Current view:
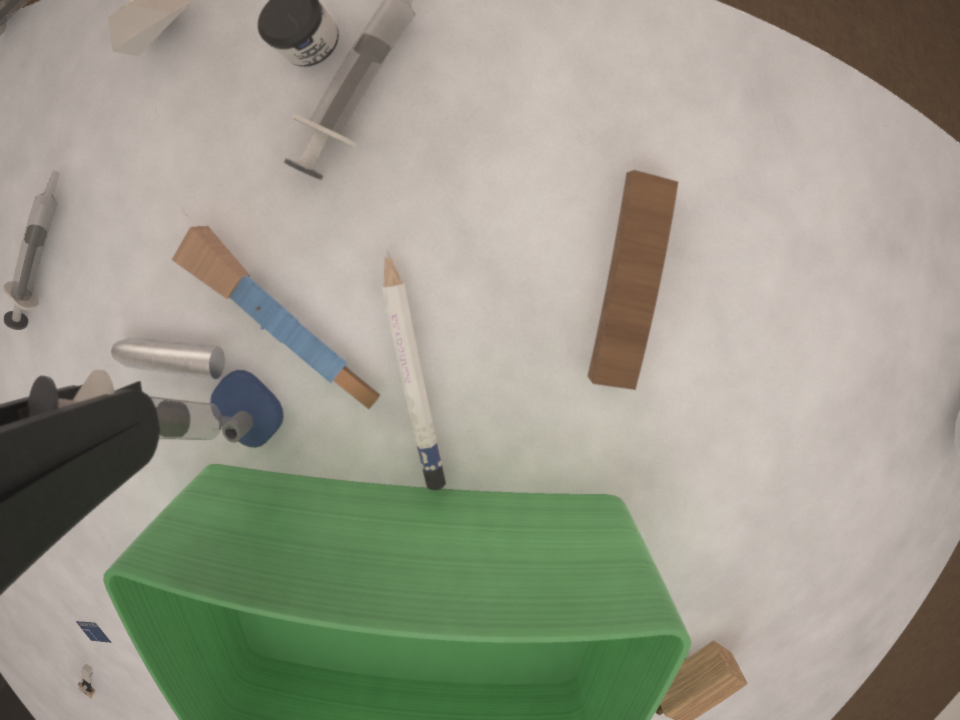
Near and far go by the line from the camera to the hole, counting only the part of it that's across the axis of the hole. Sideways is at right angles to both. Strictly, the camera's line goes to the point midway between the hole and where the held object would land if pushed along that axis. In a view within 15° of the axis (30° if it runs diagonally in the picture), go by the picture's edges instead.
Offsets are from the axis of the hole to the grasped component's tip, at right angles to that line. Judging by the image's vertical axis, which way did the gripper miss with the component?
Up
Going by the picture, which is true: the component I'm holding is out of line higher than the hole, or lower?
higher
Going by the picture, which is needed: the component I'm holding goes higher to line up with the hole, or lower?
lower
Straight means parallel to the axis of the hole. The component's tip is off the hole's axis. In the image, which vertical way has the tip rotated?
Down
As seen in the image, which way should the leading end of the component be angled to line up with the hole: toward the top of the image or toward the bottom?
top
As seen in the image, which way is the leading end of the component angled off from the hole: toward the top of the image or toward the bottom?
bottom
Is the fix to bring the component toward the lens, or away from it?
Away from the lens, 6.8 mm.
